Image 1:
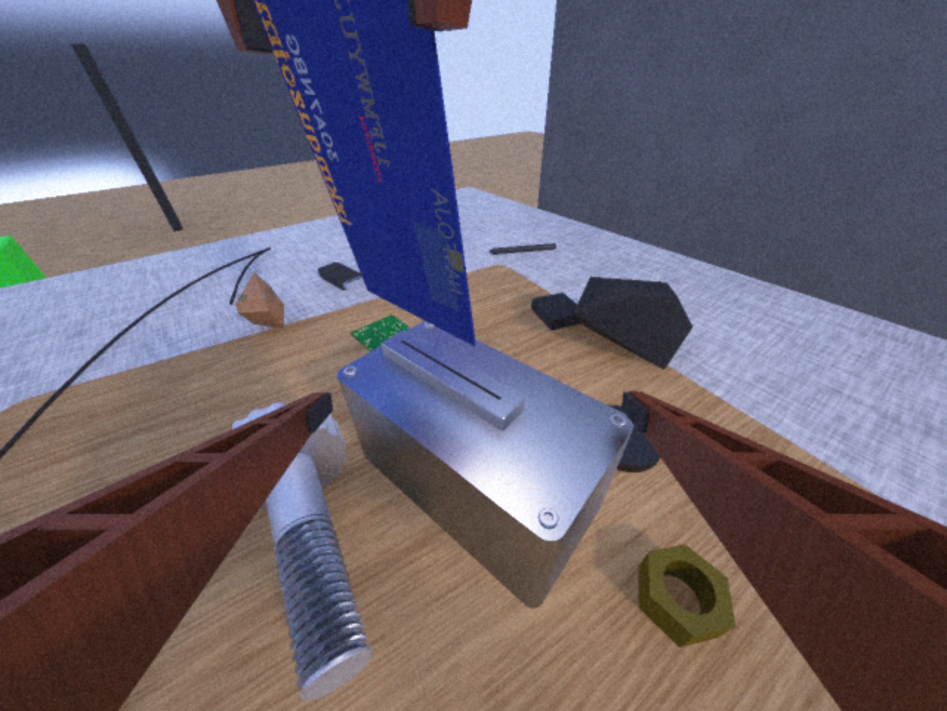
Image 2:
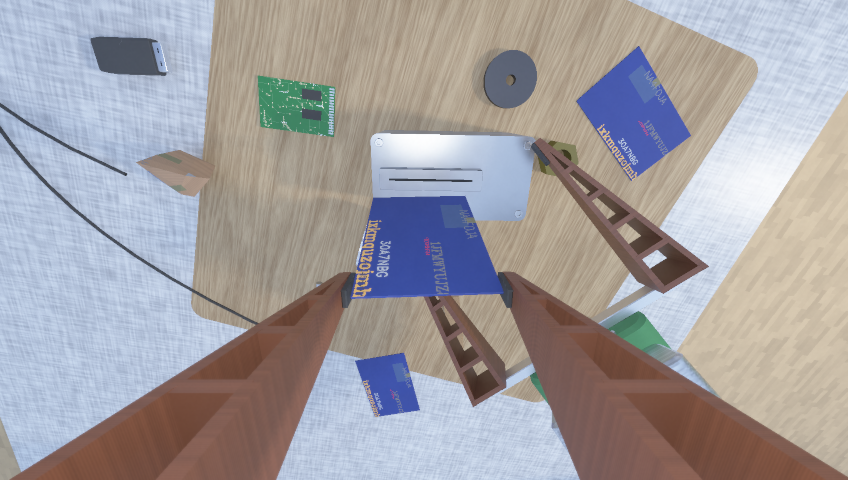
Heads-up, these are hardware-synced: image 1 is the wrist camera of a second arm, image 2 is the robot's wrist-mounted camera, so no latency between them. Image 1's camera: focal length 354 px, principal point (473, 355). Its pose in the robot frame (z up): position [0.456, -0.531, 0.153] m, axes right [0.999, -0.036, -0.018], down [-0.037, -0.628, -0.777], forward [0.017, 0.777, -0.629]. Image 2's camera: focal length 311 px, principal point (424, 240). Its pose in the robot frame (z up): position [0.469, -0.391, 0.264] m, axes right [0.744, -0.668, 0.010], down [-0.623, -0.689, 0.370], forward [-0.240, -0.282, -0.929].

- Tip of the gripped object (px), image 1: (416, 315)
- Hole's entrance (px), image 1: (446, 367)
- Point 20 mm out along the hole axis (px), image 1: (442, 325)
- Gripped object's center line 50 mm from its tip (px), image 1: (373, 166)
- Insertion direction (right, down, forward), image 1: [0.02, 0.78, 0.63]
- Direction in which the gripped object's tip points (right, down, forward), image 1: [0.10, 0.67, 0.74]
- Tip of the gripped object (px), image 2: (419, 197)
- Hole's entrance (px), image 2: (430, 180)
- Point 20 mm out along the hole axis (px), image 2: (432, 186)
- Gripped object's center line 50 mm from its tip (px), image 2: (423, 241)
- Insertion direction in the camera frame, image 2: [-0.01, -0.37, 0.93]
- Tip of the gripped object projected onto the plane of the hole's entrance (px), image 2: (419, 188)
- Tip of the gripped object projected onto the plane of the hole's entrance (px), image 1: (423, 366)
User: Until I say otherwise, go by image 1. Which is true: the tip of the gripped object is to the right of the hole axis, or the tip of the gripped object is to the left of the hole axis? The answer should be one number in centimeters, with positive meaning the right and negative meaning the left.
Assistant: -0.89
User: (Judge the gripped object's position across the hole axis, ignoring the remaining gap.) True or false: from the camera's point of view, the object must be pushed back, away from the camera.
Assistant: False
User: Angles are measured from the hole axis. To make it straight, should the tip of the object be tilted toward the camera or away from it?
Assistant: The tip should be tilted 8° toward the camera.
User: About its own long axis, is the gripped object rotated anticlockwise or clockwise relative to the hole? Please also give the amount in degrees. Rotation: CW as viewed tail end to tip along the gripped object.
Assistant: Anticlockwise, 1 degree
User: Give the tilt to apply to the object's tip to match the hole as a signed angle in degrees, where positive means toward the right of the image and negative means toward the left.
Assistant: -6°
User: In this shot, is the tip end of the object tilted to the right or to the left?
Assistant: It's tilted to the right.
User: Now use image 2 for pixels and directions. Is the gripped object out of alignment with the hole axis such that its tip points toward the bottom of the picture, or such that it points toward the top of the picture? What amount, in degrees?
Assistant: Up, 10 degrees
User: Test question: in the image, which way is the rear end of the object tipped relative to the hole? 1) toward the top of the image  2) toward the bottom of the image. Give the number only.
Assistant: 2
